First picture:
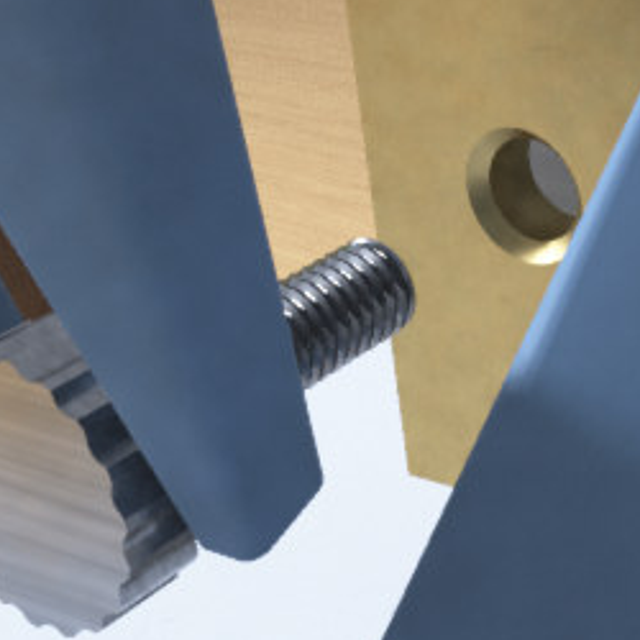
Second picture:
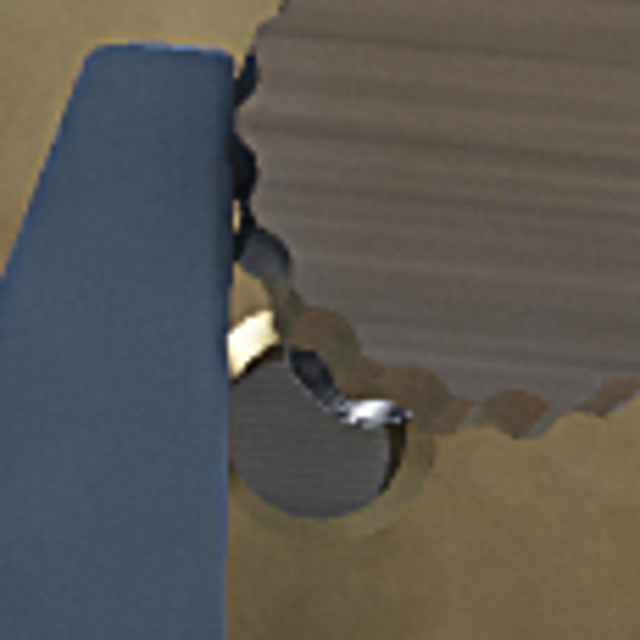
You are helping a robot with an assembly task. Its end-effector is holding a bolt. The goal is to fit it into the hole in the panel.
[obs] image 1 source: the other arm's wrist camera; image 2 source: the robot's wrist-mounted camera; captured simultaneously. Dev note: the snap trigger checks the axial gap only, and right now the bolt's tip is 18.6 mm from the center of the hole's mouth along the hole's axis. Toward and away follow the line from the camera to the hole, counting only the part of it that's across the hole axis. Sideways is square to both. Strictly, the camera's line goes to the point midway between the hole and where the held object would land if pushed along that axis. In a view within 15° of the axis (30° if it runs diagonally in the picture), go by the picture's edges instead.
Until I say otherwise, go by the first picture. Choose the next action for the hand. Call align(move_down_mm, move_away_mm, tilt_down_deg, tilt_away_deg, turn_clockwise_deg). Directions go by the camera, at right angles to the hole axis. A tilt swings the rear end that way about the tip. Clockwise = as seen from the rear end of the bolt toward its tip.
align(-0.2, 0.3, 0, 0, 0)
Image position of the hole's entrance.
(522, 196)
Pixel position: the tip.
(379, 283)
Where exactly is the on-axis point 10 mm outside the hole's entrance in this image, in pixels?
(447, 240)
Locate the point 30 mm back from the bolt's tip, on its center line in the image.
(59, 474)
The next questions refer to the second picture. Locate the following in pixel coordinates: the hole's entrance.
(318, 421)
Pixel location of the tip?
(367, 341)
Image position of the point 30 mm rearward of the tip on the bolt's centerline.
(493, 158)
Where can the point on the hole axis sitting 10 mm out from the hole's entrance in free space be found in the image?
(346, 381)
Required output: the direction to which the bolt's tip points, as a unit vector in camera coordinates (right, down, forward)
[-0.01, 0.36, 0.93]
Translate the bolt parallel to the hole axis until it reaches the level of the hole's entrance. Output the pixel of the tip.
(311, 420)
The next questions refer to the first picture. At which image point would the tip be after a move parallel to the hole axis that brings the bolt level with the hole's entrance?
(525, 196)
